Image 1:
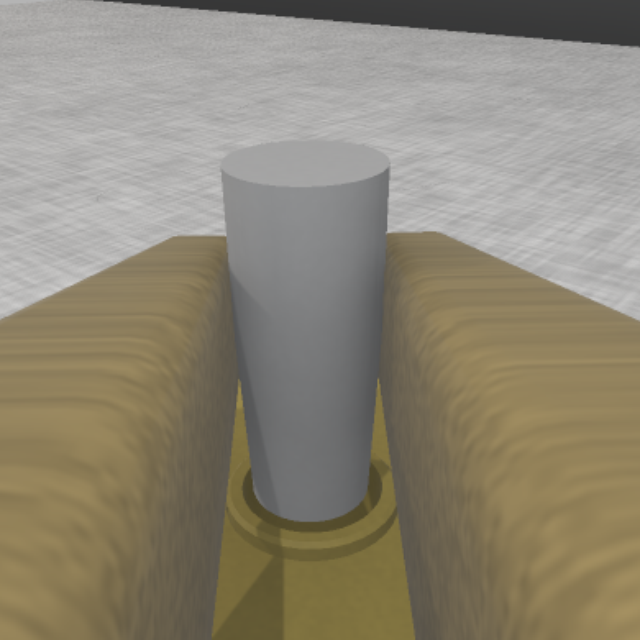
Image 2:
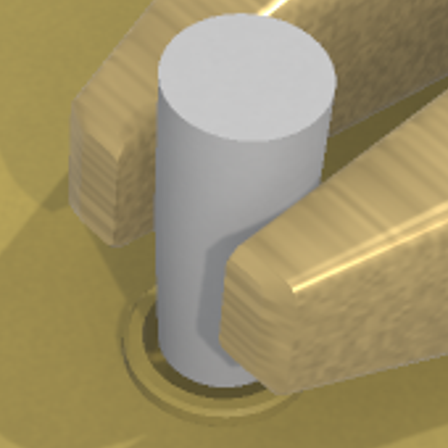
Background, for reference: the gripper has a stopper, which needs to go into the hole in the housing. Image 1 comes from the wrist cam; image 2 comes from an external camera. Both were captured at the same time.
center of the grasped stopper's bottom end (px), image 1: (310, 483)
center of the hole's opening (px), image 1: (312, 484)
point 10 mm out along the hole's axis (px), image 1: (310, 388)
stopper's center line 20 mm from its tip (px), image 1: (307, 280)
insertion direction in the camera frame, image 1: [0.01, 0.93, 0.37]
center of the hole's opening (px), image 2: (220, 336)
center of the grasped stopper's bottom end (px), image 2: (222, 336)
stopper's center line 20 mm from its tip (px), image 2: (238, 168)
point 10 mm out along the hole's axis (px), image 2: (228, 255)
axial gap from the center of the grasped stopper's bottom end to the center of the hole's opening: 0.2 mm
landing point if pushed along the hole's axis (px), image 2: (221, 337)
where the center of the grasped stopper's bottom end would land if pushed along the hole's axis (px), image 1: (310, 484)
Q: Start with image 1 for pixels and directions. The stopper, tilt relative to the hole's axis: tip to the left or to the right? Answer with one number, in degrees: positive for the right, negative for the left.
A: 0
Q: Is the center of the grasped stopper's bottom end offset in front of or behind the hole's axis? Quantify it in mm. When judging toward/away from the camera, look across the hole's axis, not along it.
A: 0.0 mm
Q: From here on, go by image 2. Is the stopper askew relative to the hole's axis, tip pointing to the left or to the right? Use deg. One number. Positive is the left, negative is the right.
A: 0
